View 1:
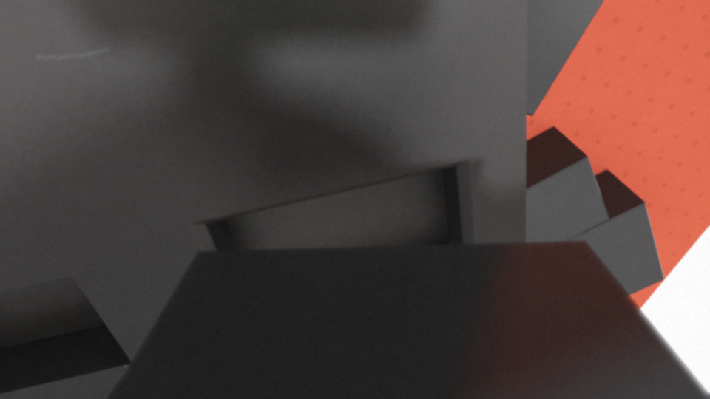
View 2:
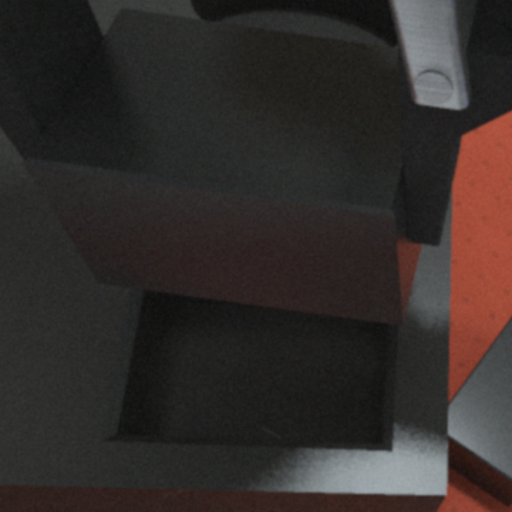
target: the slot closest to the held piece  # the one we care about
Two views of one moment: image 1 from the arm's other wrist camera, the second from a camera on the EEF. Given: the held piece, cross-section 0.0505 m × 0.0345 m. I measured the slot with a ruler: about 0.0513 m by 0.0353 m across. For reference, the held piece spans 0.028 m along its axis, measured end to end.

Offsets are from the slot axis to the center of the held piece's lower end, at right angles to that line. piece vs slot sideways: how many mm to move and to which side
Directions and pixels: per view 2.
8 mm, left
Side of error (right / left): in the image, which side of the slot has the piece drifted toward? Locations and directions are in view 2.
Right
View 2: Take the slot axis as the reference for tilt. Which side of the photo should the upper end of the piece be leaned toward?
The right.
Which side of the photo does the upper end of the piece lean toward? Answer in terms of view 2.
The left.
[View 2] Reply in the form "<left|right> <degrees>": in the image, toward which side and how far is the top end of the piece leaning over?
left 4.0
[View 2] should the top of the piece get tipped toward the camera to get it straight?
yes
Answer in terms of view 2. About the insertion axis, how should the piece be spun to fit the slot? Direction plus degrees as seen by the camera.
CCW 8.6°
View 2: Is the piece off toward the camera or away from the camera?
away from the camera
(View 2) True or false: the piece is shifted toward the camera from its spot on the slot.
False
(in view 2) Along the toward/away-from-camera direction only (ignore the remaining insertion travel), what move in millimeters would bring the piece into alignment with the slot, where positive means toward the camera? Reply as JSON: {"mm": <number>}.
{"mm": 10}
